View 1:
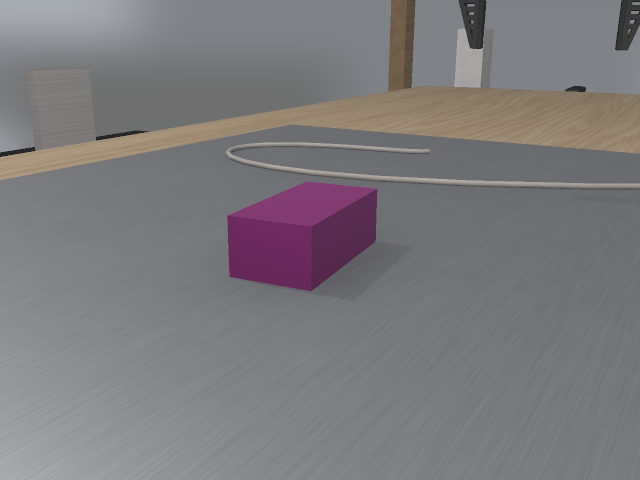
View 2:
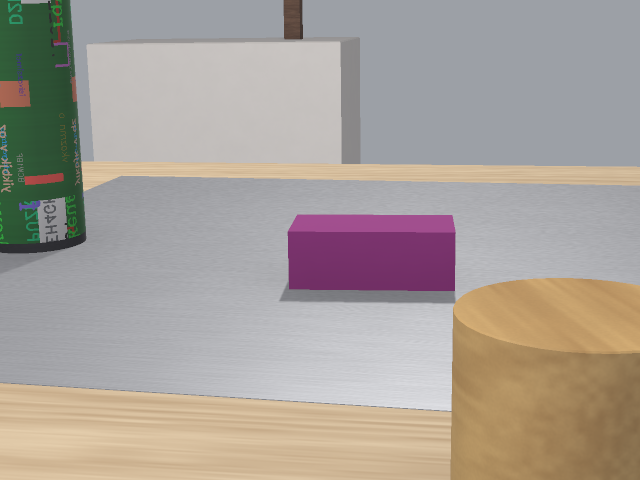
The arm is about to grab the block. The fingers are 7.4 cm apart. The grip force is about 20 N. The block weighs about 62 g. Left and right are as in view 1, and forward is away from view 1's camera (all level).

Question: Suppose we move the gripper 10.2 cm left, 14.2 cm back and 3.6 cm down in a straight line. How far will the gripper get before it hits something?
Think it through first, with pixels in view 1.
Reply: Path of the gripper's tip: (546, 49) to (396, 150)
Height above the table: 8.7 cm to 5.1 cm
Nothing is in the way.
Answer: All the way
